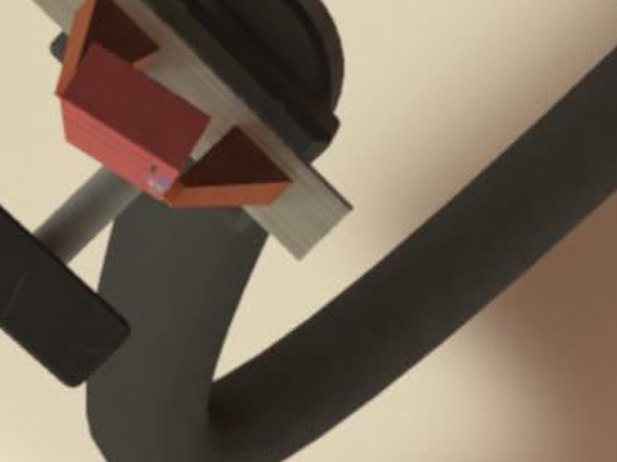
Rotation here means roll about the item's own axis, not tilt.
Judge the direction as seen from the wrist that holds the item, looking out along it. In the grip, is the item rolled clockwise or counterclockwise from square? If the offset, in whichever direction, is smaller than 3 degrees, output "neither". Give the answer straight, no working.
clockwise

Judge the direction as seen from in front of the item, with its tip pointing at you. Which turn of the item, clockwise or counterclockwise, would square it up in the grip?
clockwise

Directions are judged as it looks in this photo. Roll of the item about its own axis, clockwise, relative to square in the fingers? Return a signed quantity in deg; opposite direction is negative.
-13

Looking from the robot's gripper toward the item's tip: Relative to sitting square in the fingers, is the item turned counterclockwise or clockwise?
clockwise
